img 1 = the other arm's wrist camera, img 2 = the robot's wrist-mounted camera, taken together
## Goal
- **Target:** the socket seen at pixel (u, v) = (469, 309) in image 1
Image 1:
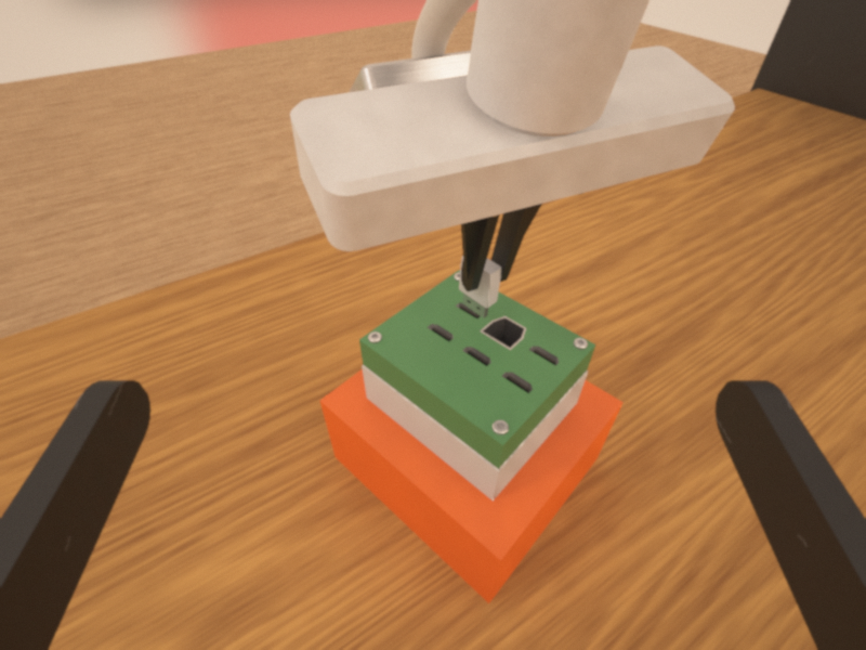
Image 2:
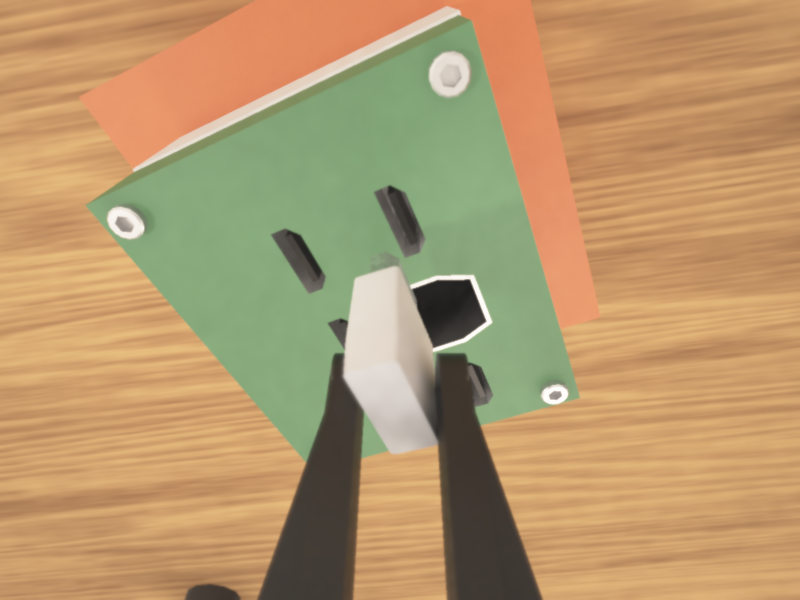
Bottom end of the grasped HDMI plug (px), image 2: (396, 282)
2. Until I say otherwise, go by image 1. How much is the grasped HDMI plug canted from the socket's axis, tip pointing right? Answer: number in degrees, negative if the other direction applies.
-1
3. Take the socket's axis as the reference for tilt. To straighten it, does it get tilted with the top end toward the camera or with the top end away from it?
Top away
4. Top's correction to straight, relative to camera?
3° away from the camera.
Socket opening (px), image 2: (402, 221)
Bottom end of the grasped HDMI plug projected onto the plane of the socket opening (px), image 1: (475, 320)
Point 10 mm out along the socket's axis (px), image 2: (403, 246)
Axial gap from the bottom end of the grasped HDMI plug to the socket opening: 8.1 mm
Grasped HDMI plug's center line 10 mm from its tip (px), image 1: (477, 294)
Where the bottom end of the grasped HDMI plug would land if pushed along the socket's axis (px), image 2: (396, 260)
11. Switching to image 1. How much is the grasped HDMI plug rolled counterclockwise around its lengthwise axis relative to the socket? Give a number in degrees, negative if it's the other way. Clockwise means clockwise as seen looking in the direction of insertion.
-3
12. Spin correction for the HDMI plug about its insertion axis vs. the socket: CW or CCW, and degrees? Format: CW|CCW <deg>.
CCW 3
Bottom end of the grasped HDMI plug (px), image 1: (476, 308)
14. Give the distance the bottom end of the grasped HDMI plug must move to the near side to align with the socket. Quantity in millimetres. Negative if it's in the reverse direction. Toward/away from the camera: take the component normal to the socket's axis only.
-7.8
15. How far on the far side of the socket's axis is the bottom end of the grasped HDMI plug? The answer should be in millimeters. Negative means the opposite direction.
-7.8
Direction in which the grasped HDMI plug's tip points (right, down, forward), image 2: [0.00, -0.60, 0.80]
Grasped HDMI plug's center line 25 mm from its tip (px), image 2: (394, 384)
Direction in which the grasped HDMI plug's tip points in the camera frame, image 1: [-0.01, 0.68, 0.73]
